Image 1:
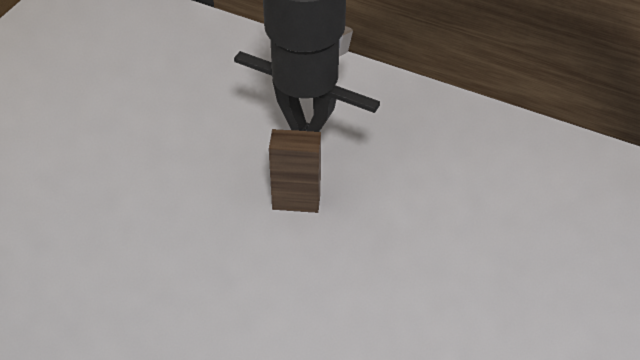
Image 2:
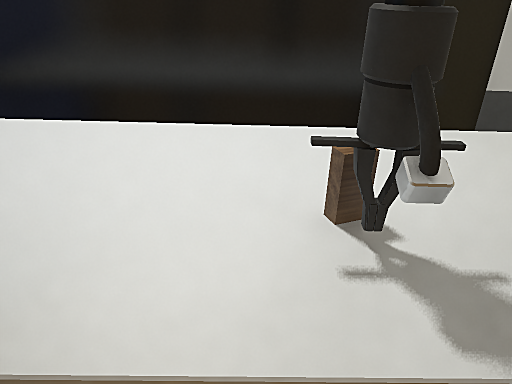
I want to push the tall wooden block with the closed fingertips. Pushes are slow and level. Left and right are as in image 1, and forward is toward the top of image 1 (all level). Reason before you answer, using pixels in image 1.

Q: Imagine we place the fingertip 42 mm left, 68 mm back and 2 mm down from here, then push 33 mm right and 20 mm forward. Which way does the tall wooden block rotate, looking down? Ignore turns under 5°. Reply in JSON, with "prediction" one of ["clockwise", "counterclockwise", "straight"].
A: Center of mass: [295, 172]
Path: [257, 210] to [295, 192]
Looking along the push, its line passes 1 mm right of the center of mass.
The fingertip meets that side 51° from head-on, so it slides along it, and the force ends up left of the center of mass.
That turns it clockwise.
Answer: {"prediction": "clockwise"}
